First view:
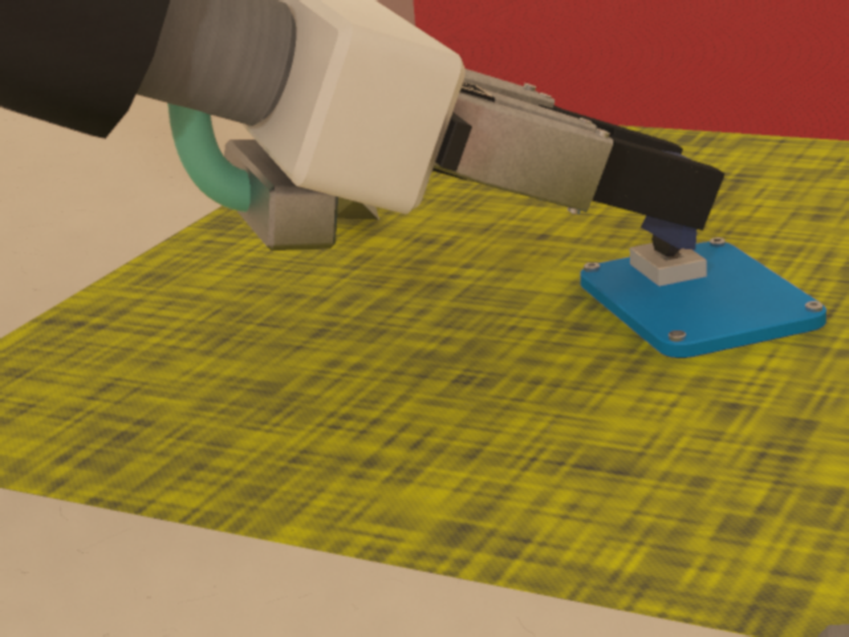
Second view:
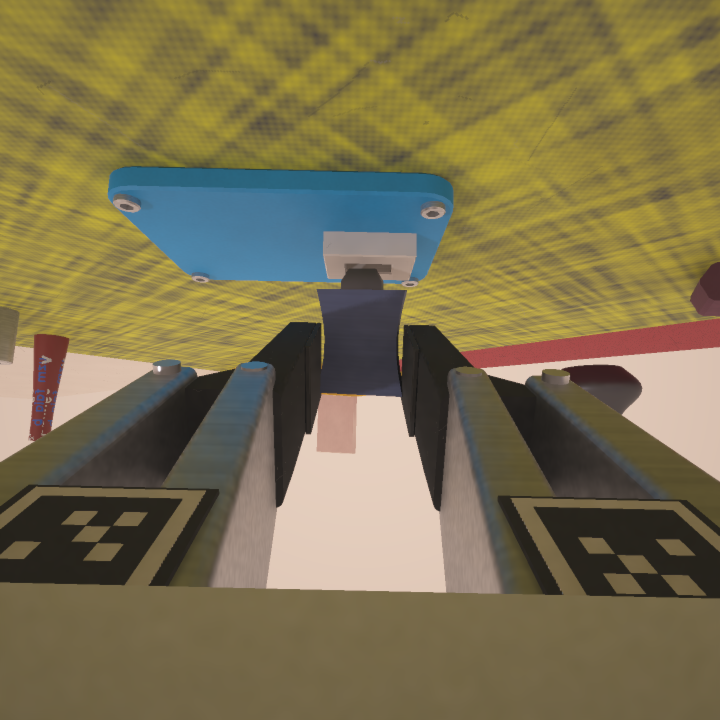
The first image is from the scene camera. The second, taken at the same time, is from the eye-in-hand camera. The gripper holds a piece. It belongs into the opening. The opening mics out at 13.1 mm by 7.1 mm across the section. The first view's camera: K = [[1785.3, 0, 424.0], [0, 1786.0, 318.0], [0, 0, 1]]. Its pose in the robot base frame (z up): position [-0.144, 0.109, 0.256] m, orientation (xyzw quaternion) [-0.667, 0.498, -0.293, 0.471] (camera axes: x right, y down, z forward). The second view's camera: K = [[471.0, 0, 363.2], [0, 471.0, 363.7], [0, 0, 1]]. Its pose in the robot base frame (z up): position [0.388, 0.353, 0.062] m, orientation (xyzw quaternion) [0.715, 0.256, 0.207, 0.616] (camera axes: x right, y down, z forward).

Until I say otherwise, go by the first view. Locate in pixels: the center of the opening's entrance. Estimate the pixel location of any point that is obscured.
(667, 253)

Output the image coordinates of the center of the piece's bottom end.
(663, 253)

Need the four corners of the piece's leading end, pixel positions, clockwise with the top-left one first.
(654, 250), (661, 250), (672, 257), (665, 256)

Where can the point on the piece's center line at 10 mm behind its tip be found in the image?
(670, 228)

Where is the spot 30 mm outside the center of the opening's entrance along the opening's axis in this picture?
(665, 176)

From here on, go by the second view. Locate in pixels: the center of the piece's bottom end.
(362, 268)

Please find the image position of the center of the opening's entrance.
(369, 269)

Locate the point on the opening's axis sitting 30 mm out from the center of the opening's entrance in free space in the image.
(367, 371)

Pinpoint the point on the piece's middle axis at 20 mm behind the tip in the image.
(361, 338)

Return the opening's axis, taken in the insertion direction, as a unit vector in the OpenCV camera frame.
[0.02, -0.99, 0.16]

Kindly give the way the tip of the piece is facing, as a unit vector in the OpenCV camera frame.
[0.02, -0.99, -0.16]

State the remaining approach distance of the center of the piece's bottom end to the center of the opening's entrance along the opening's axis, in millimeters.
0.8 mm

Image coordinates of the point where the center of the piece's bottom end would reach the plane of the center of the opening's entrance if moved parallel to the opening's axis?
(362, 265)

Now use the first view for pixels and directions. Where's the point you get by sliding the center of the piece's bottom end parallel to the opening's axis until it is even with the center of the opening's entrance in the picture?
(663, 255)

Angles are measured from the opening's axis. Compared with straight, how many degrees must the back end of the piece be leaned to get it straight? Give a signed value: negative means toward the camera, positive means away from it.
-8.2°

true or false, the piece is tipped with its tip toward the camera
true

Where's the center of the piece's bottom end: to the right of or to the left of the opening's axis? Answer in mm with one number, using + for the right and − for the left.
-1.4

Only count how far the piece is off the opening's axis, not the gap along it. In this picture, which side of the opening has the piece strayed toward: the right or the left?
It has strayed toward the left.

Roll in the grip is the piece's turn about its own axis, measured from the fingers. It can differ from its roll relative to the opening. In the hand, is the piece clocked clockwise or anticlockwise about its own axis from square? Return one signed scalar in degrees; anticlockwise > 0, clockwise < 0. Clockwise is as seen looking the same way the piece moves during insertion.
9.3

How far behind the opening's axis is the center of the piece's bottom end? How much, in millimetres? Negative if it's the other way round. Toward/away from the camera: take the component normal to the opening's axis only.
-2.7

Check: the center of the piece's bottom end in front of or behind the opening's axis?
In front

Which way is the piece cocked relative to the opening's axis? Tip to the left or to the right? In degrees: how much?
Left, 16.1°

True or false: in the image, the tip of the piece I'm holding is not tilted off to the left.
False

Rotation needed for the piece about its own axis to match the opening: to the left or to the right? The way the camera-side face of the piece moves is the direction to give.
Left
